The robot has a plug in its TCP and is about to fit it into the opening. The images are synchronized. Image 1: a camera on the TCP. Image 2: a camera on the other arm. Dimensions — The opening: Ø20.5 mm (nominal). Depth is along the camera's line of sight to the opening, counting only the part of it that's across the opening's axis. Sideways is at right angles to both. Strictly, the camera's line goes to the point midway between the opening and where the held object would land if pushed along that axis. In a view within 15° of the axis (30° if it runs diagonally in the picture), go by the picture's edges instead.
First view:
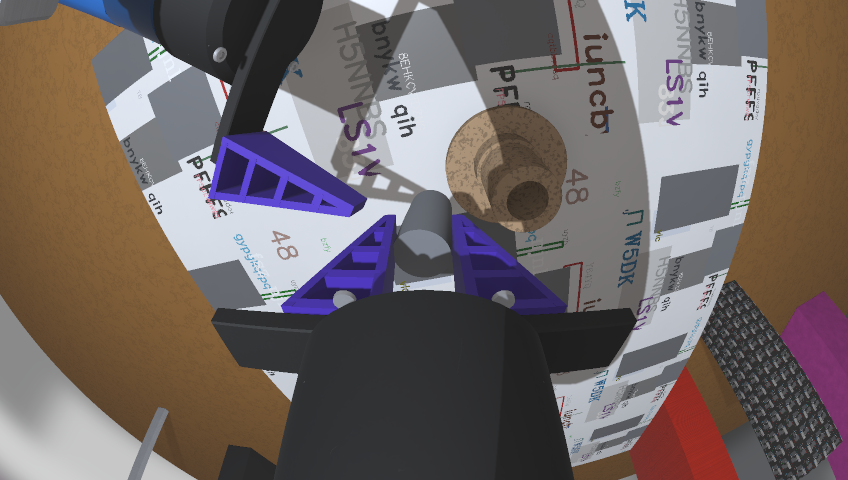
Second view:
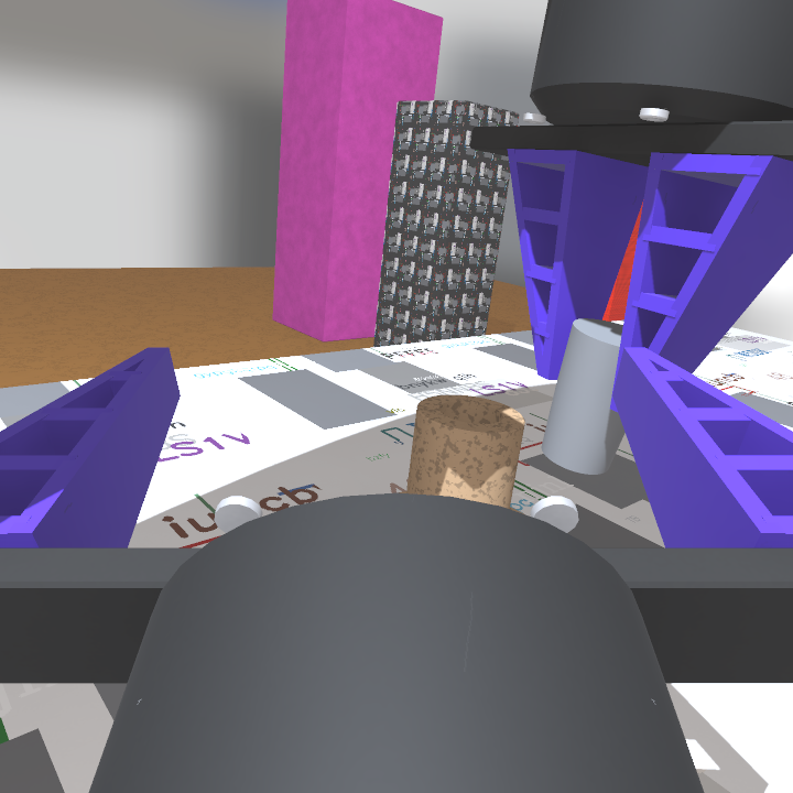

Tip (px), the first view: (431, 208)
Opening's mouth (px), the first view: (528, 201)
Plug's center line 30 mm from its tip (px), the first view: (422, 248)
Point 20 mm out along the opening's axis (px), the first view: (540, 223)
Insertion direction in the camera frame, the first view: [0.00, -0.55, 0.84]
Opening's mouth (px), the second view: (470, 412)
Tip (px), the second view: (575, 456)
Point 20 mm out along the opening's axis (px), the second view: (480, 351)
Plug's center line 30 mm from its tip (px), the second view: (611, 349)
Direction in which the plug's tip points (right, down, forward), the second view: [-0.18, 0.90, 0.40]
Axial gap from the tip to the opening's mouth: 4 mm
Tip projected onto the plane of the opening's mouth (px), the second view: (571, 470)
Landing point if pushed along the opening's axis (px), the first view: (431, 203)

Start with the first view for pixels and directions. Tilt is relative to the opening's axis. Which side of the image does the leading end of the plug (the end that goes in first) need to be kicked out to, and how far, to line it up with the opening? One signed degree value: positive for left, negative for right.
7°

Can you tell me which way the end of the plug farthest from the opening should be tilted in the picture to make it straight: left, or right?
Right

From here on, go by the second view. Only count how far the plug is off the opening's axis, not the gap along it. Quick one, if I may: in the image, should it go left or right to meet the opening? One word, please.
left

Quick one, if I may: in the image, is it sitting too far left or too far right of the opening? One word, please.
right
